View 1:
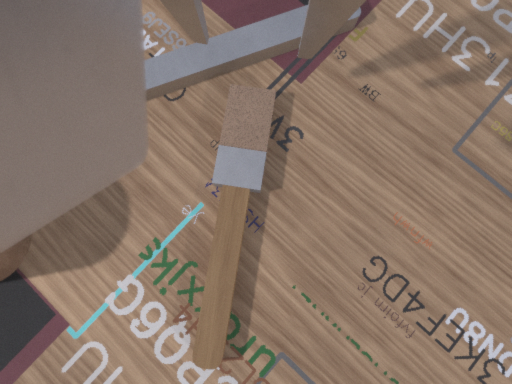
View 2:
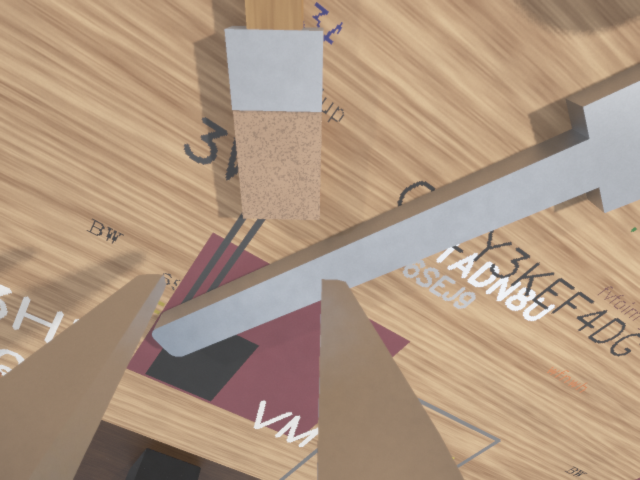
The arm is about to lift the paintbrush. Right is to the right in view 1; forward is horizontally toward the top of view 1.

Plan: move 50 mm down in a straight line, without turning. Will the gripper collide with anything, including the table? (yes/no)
no
